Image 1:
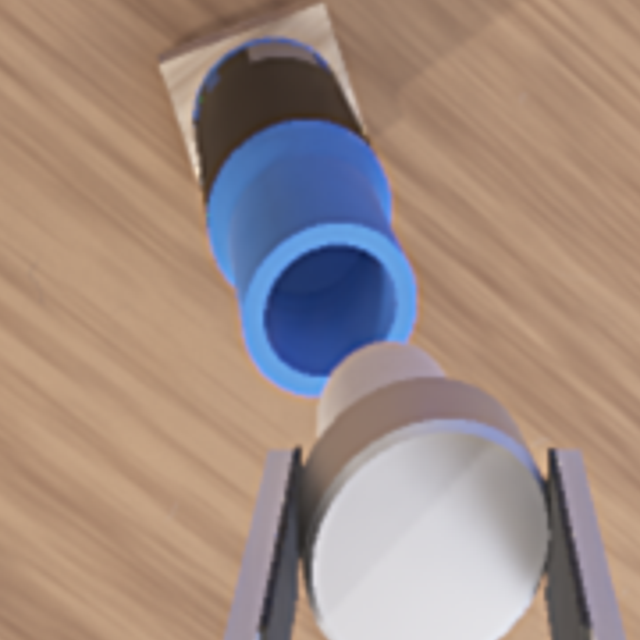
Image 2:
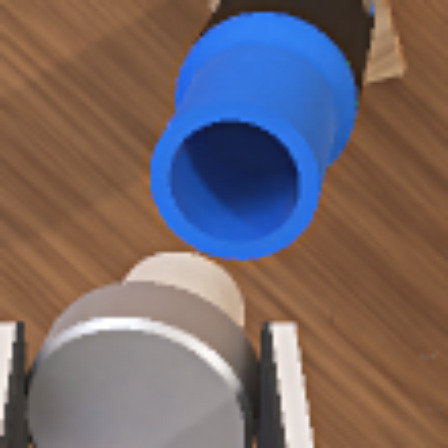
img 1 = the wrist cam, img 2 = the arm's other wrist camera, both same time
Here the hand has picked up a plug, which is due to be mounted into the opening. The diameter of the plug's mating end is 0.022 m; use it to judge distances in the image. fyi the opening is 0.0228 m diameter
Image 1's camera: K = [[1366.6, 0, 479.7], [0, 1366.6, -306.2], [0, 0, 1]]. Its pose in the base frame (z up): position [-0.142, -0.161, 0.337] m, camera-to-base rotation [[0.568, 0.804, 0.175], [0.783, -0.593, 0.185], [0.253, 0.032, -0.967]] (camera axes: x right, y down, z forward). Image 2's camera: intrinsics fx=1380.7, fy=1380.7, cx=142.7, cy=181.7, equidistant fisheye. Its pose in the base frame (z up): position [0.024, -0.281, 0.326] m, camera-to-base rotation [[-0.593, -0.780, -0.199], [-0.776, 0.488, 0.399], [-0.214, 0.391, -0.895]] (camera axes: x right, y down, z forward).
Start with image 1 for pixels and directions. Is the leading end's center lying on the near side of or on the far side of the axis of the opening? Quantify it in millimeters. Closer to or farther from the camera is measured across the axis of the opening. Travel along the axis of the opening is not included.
3 mm to the near side
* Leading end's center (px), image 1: [383, 406]
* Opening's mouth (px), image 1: [331, 310]
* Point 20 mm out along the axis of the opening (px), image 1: [350, 371]
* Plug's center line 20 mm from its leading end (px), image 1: [412, 491]
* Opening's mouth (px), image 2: [234, 182]
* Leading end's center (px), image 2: [181, 308]
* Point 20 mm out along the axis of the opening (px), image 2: [214, 231]
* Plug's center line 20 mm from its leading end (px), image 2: [153, 377]
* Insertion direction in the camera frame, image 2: [0.21, -0.39, 0.90]
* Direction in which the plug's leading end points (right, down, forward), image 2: [0.21, -0.39, 0.90]
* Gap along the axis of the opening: 38 mm
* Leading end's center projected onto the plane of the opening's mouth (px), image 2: [223, 203]
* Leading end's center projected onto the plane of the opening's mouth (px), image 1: [341, 285]
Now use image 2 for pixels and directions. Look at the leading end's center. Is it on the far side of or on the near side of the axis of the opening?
Far side
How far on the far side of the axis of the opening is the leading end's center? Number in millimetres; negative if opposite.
4
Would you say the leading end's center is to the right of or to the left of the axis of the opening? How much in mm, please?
0 mm
